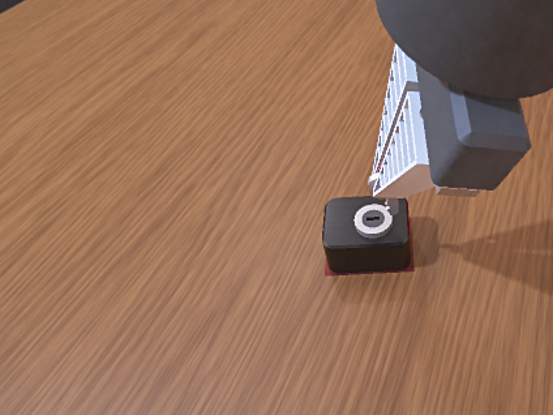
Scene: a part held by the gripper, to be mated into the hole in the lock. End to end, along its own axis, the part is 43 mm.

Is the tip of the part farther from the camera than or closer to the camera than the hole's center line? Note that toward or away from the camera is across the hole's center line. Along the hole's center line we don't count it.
Closer
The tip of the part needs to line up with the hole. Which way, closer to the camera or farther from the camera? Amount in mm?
Farther, 3.4 mm
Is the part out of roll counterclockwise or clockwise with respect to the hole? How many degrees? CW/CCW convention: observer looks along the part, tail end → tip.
Hard to tell from this view: somewhere between 7 degrees clockwise and 25 degrees counterclockwise. I'd look again from closer, or from another side.
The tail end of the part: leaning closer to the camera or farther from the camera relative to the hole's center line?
Closer
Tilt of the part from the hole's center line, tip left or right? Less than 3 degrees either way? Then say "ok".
ok
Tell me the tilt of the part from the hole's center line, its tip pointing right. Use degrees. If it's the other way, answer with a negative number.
0
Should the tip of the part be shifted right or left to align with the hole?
Left
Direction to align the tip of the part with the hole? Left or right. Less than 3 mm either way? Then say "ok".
Left
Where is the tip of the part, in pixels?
[392, 213]
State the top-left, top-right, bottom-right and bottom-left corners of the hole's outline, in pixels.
[366, 217], [379, 216], [379, 219], [366, 220]
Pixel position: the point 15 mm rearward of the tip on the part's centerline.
[391, 201]
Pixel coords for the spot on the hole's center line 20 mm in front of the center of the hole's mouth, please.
[370, 195]
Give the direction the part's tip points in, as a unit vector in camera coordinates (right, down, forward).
[0.04, 0.54, 0.84]
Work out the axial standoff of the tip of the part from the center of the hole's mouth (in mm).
6.7 mm
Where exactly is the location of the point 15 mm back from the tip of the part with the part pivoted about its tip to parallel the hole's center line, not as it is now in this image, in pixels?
[390, 195]
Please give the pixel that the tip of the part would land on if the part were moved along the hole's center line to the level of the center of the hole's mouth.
[392, 221]
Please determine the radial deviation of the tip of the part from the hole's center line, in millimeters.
11.5 mm
